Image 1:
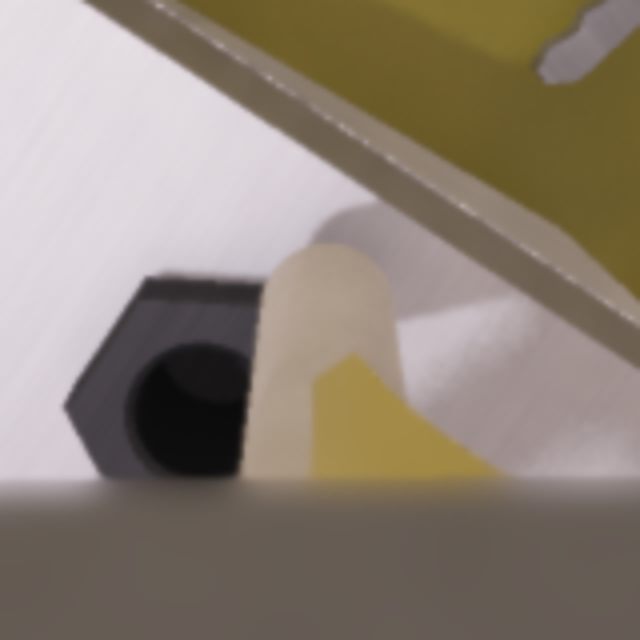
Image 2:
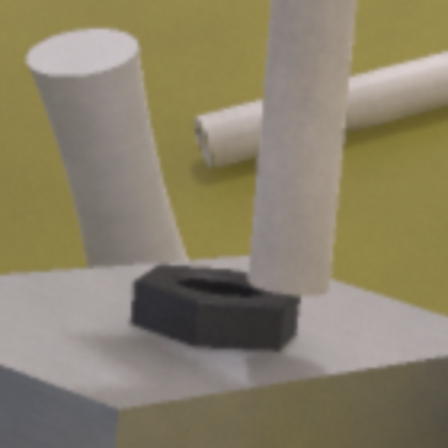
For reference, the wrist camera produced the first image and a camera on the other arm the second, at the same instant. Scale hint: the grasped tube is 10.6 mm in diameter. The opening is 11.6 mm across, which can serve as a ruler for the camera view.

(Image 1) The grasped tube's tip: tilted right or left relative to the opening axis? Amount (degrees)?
1 degree left

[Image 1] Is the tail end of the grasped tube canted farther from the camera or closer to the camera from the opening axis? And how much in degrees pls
1 degree farther

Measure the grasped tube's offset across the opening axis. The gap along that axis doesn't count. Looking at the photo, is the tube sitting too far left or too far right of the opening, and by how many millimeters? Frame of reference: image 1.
Too far right, 9 mm

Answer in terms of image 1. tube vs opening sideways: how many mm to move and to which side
9 mm, left

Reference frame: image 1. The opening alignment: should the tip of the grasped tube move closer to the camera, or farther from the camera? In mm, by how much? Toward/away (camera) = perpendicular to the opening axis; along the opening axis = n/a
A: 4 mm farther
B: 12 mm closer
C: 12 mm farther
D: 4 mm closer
C
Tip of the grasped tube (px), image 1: [327, 307]
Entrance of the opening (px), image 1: [202, 417]
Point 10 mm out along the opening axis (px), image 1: [192, 455]
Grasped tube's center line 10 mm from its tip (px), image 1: [327, 341]
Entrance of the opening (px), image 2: [219, 284]
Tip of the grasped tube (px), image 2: [288, 285]
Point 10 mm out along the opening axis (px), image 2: [226, 213]
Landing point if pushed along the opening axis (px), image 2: [285, 313]
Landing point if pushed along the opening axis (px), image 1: [327, 296]

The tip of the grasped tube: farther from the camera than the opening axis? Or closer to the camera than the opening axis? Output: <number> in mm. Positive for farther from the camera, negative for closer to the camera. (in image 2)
-12

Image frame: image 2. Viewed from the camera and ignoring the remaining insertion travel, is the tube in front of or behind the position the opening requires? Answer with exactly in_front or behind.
in_front

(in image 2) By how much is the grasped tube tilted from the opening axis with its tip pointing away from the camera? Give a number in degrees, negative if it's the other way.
1
